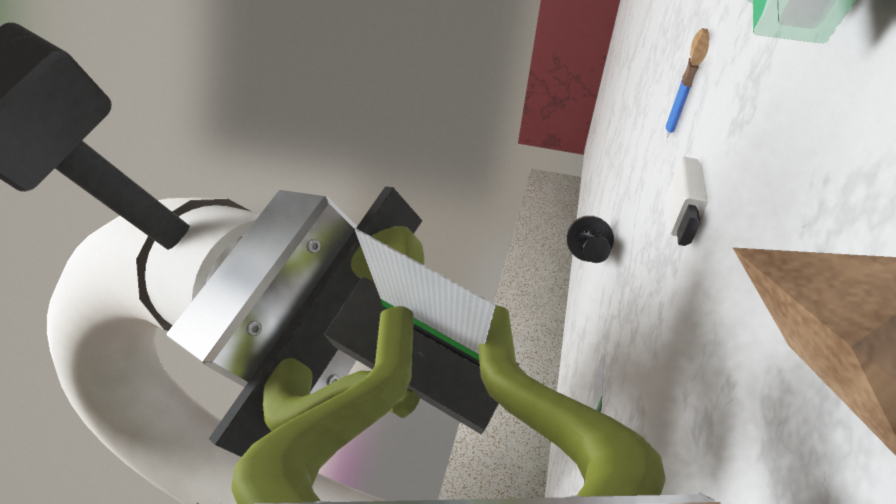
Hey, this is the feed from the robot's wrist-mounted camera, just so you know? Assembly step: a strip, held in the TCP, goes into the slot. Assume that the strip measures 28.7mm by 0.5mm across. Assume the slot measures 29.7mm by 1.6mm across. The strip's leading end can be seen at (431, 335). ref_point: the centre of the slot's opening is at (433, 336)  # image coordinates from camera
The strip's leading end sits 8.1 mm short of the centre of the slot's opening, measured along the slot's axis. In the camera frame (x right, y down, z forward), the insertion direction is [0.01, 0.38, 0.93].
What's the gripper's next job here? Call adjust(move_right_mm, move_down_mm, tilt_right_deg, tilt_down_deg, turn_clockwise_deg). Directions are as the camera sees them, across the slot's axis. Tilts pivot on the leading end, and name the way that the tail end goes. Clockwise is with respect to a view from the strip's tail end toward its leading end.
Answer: adjust(0.3, -1.7, 0, 0, 0)
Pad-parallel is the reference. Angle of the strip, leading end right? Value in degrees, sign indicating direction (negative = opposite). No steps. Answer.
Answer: 0
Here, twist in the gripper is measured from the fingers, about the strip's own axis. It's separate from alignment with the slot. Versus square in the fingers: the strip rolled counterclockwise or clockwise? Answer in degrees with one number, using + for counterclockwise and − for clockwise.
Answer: -31
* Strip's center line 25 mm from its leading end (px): (428, 308)
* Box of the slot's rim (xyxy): [386, 308, 481, 366]
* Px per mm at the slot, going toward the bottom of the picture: 3.6
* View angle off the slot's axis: 14 degrees
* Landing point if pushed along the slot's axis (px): (432, 342)
